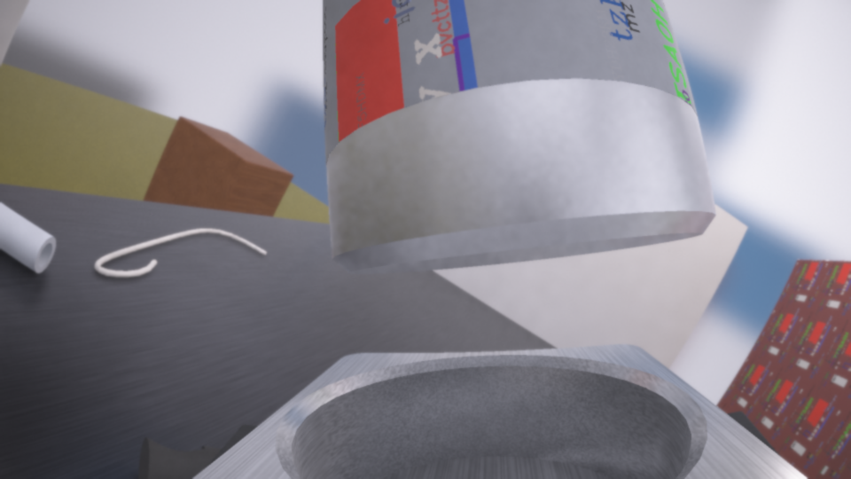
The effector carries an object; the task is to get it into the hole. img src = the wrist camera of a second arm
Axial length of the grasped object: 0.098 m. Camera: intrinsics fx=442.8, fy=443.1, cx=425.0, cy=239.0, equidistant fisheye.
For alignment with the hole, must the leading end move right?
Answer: No
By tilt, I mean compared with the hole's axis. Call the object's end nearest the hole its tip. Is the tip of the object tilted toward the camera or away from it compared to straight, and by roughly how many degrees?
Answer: Toward the camera, 5°
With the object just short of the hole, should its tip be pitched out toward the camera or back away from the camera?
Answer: Back away from the camera
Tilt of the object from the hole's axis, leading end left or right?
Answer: Right
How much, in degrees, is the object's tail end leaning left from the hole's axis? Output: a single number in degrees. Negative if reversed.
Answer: 4
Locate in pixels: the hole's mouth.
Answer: (491, 410)
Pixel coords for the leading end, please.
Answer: (526, 257)
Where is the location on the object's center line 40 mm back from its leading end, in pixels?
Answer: (490, 15)
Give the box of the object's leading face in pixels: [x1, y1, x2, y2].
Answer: [349, 232, 702, 274]
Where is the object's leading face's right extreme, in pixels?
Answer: (687, 238)
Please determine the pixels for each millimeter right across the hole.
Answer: 6.5
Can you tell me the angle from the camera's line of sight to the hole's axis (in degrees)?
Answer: 67°
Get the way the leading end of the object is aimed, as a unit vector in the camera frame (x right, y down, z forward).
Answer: [0.09, 0.99, -0.09]
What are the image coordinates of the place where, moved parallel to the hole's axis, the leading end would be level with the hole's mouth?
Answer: (528, 409)
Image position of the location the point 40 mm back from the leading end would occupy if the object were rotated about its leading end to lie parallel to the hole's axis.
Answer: (505, 3)
